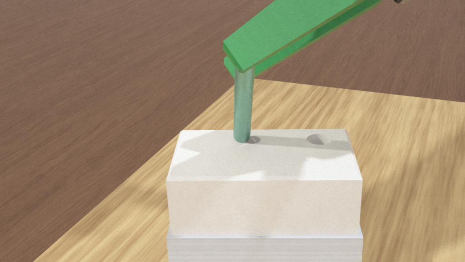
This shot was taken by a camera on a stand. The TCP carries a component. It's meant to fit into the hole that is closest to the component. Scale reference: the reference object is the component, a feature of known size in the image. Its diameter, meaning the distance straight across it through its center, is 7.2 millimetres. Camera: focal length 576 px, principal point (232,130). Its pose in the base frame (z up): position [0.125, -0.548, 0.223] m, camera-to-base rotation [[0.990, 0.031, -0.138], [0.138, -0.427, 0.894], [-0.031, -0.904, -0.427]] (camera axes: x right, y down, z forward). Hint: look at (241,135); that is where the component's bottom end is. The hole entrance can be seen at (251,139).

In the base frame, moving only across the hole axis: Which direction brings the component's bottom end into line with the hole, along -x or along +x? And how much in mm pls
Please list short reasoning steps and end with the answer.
Move right ≈ 4.2 mm, along [0.99, 0.13, 0.00]
Move to the far side ≈ 0.0 mm, along [-0.13, 0.99, 0.00]
x: 4.2 × 0.99 + 0.0 × -0.13 = 4.2 mm
Answer: +x, 4.2 mm
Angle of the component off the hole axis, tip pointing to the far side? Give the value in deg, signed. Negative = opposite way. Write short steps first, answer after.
If it were straight, the component would be seen about 64° from end-on
It's seen about 32° from end-on
Its back end leans 64 - 32 = 32° to the near side, so its tip points to the far side
Answer: 32
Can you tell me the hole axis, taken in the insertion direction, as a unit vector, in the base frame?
[0.00, 0.00, -1.00]
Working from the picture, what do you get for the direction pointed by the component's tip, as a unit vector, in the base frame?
[-0.11, 0.53, -0.84]
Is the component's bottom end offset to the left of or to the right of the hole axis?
left
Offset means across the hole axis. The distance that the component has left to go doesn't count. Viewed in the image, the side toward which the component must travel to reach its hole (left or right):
Right
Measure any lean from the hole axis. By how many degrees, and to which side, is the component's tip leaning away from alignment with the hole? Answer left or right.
2 degrees, left
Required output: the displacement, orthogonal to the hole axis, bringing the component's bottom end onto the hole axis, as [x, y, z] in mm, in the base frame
[4.2, 0.6, 0.0]
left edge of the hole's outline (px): (243,139)
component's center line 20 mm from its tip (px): (243,108)
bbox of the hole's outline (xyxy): [243, 135, 260, 143]
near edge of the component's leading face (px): (241,142)
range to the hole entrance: 24.4 cm
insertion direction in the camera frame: [0.03, 0.90, 0.43]
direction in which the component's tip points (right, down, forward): [-0.01, 0.53, 0.84]
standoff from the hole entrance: 2.1 mm
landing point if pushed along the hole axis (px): (241,140)
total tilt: 32°
